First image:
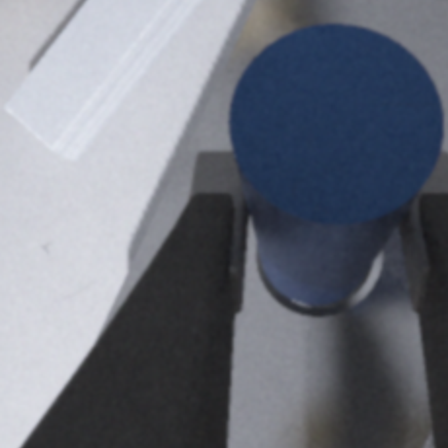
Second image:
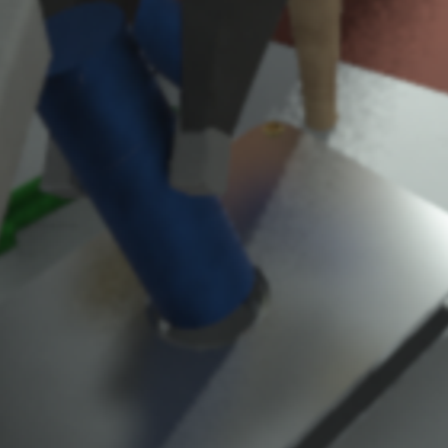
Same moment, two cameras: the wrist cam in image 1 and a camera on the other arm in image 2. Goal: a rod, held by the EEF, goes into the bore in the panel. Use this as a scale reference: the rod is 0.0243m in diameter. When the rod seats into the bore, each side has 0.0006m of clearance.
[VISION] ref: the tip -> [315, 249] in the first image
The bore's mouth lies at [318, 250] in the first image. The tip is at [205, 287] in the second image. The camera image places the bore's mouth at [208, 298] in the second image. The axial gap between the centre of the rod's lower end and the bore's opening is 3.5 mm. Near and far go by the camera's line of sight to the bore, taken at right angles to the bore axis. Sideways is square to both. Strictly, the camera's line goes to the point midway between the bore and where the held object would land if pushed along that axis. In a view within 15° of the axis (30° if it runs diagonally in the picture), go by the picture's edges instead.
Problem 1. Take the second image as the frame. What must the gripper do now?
Swing the rod's rear end 15 deg right and 5 deg towards the camera, pivoting on its tip. Then push it straight in.
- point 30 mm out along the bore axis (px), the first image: [279, 227]
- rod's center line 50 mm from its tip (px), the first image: [326, 181]
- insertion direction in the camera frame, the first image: [0.27, 0.21, 0.94]
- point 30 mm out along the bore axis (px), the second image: [193, 207]
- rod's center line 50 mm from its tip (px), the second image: [116, 128]
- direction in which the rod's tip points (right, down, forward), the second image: [0.31, 0.78, 0.55]
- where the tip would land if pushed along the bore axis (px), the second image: [207, 297]
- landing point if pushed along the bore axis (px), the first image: [319, 251]
